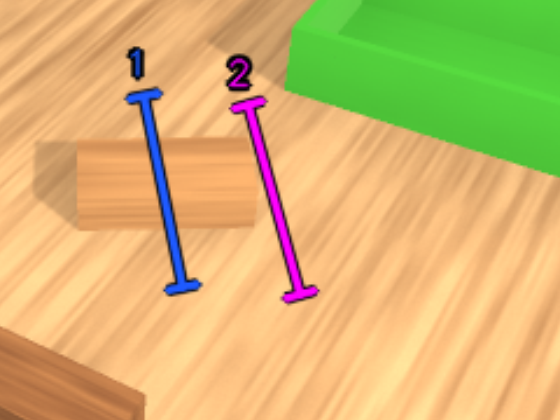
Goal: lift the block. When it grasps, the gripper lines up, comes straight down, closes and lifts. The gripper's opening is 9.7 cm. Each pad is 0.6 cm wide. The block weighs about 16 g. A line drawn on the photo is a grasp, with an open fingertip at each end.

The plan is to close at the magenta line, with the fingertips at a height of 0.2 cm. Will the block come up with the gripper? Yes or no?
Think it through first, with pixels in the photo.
Open fingertips: (248, 104) and (300, 294)
Way in: clear.
Between the pads: nothing. They close 0.4 cm to the side of it.
Answer: No
